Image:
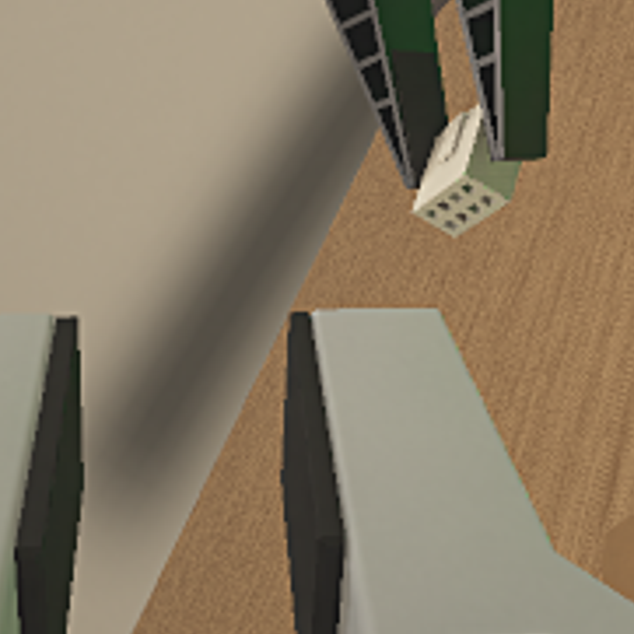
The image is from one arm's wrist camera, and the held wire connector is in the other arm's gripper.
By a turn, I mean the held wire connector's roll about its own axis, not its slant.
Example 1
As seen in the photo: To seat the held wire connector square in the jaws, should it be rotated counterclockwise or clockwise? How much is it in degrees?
13 degrees clockwise

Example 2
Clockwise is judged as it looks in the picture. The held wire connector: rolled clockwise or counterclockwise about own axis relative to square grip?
Counterclockwise

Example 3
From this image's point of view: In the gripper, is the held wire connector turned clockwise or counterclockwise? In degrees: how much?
13 degrees counterclockwise

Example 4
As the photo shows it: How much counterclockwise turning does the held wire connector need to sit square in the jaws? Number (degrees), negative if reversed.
-13
